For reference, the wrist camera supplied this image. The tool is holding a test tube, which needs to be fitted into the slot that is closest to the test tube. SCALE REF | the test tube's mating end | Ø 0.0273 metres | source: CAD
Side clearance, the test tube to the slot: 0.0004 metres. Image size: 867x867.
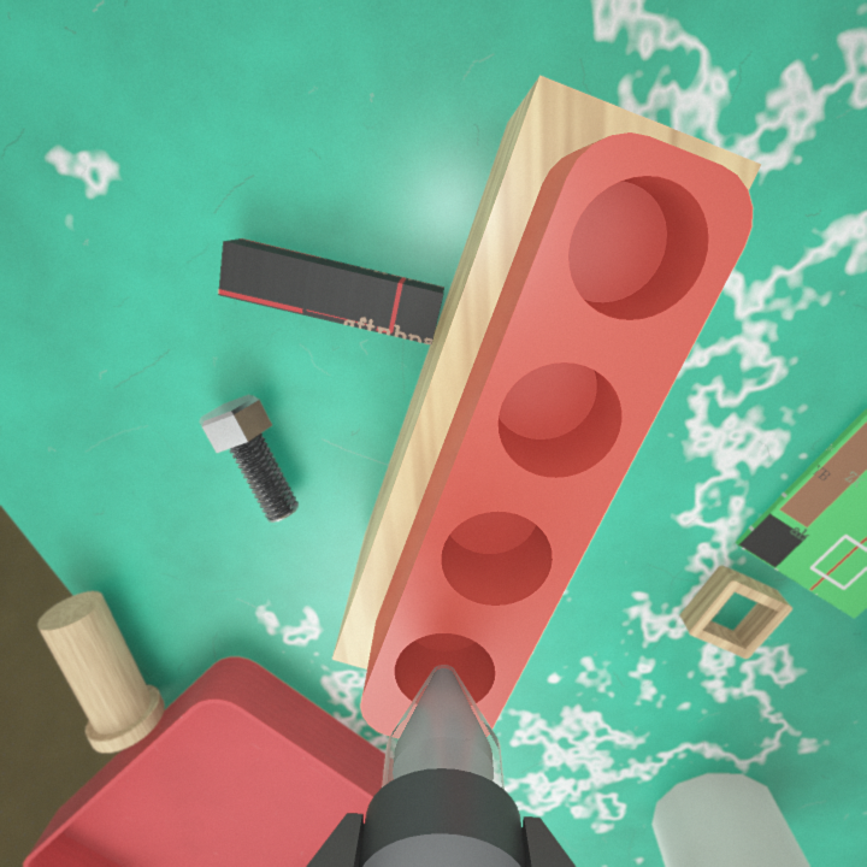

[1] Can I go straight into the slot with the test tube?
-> Yes. It's lined up and straight, so guide it straight in.
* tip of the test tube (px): [443, 674]
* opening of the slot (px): [444, 673]
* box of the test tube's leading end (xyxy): [431, 664, 456, 683]
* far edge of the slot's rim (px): [444, 711]
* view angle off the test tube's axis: 44.5 deg
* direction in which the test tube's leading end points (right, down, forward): [0.02, -0.37, 0.93]
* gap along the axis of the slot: 0.2 mm
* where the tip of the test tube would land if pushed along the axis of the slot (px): [443, 673]
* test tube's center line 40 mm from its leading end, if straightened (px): [441, 816]
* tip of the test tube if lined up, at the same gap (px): [444, 674]
